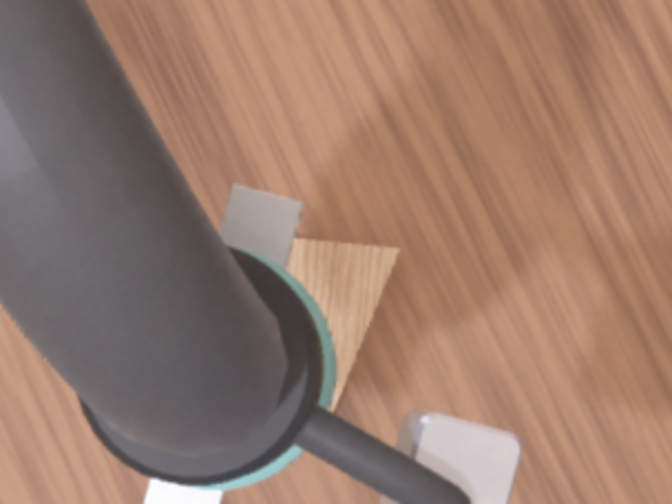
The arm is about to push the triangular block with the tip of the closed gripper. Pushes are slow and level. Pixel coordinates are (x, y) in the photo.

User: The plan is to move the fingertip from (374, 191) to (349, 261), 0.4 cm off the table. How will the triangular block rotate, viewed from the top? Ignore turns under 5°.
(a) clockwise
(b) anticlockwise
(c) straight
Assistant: c
